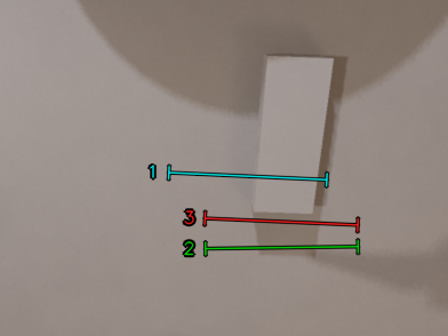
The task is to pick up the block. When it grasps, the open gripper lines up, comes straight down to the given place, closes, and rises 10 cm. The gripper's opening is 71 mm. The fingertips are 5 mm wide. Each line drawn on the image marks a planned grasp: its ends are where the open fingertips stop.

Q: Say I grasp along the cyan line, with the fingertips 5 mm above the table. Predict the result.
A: It's held firmly, and lifts cleanly.
